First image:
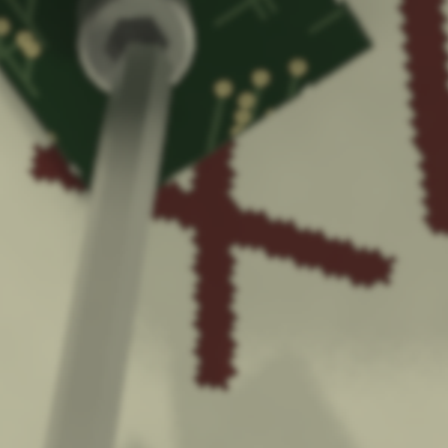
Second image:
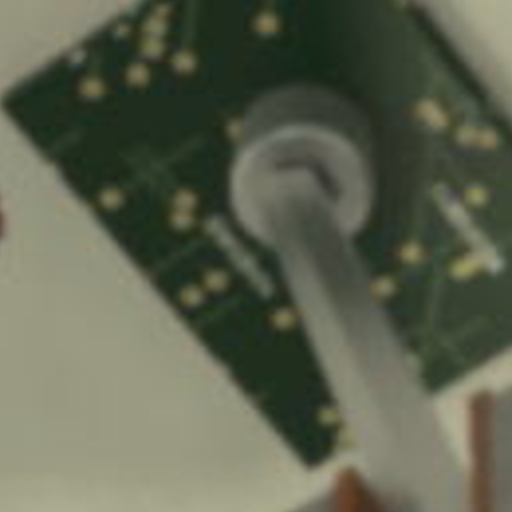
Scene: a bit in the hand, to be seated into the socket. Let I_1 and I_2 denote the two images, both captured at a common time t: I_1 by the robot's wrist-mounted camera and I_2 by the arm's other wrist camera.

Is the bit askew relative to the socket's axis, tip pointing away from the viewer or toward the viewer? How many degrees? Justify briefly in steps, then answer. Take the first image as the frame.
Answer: If it were straight, the bit would be seen about 20° from end-on
It's seen about 32° from end-on
Its back end leans 32 - 20 = 12° away from the viewer, so its tip points toward the viewer
Final answer: toward, 12°

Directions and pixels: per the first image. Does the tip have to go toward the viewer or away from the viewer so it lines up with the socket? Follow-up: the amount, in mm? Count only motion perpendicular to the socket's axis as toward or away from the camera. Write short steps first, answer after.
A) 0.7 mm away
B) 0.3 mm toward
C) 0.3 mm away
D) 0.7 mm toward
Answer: The first image: tip at (144, 64), socket at (136, 45)
The second image: tip at (292, 199), socket at (301, 193)
Let g be the gap along the axis, d the offset away from the first image's camera, and s the offset to the right in the first image
s ≈ 0.4 mm
In the first image it looks 1.3 mm out along the axis: 0.34 g + 0.94 d = 1.3
In the second image it looks 0.4 mm out along the axis: 0.44 g - 0.87 d + 0.2 s = 0.4
Solving: g = 2.0 mm, d = 0.7 mm
Final answer: D

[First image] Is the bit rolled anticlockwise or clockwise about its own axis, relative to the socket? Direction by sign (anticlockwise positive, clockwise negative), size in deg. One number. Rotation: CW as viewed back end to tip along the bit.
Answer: -2

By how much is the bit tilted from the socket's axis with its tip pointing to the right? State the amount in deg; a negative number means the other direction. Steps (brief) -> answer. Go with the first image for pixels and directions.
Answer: Tip at (144, 64)
30 mm back along its center line: (97, 342)
If it were straight, that would be at (171, 249)
The difference has a component of 87.3 px to the left
At about 17.28 px/mm, that's 87.3 / 17.28 = 5.1 mm
Its back end leans asin(5.1 / 30) = 10° that way, so its tip points to the right
Final answer: 10
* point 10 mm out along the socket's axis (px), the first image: (144, 99)
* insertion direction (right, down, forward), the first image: [-0.02, -0.54, 0.84]
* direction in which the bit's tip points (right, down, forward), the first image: [0.12, -0.70, 0.70]
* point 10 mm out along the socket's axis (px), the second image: (298, 278)
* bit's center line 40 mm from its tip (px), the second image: (394, 424)
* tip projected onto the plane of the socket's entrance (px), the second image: (293, 183)
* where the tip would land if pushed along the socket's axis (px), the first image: (143, 54)
